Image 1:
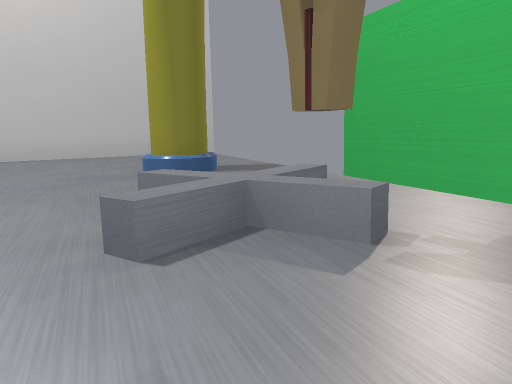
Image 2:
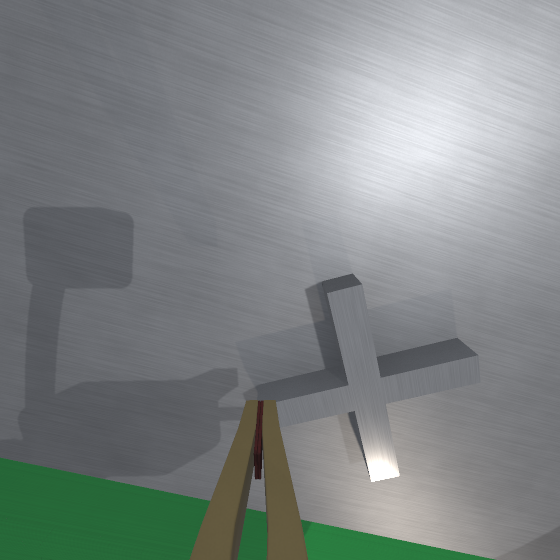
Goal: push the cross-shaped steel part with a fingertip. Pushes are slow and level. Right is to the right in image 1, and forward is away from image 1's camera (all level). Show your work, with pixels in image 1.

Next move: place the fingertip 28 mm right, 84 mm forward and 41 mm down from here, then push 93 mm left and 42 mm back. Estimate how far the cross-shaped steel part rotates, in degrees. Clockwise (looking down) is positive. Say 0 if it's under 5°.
Center of mass: (243, 198)
Path: (347, 186) to (174, 203)
Looking along the push, its line passes 7 mm left of the center of mass.
Pushing on the left turns it clockwise.
Answer: 24
